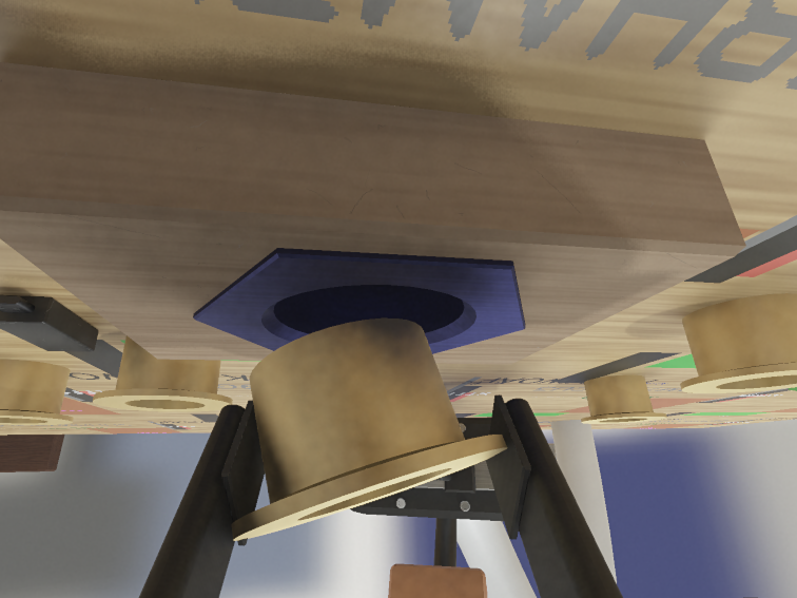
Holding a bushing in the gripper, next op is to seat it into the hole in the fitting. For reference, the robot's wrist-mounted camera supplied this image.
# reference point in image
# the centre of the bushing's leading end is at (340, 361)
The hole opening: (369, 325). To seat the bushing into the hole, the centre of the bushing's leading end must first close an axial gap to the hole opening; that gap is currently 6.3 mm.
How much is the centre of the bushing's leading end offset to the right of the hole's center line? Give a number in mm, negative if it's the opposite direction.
-6
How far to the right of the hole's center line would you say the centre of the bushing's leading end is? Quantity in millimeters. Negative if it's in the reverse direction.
-6
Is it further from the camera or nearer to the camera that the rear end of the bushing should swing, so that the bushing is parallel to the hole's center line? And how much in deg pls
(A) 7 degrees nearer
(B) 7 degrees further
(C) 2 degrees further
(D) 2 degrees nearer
B
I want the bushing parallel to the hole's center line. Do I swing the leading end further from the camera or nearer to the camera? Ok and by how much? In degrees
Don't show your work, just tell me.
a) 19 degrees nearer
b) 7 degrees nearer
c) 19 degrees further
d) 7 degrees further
b
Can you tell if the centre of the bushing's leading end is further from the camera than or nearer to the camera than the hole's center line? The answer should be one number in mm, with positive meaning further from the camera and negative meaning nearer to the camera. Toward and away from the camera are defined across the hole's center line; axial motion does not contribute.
3
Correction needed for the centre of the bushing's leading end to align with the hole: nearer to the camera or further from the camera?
nearer
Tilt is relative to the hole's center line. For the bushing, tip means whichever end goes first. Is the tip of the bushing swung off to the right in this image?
No.
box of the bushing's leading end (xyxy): [249, 318, 423, 395]
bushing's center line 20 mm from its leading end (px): (370, 470)
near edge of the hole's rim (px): (373, 289)
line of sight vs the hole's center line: 73 degrees
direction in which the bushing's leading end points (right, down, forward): [-0.29, -0.84, 0.46]
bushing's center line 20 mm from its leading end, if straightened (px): (339, 476)
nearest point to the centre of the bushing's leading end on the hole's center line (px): (370, 357)
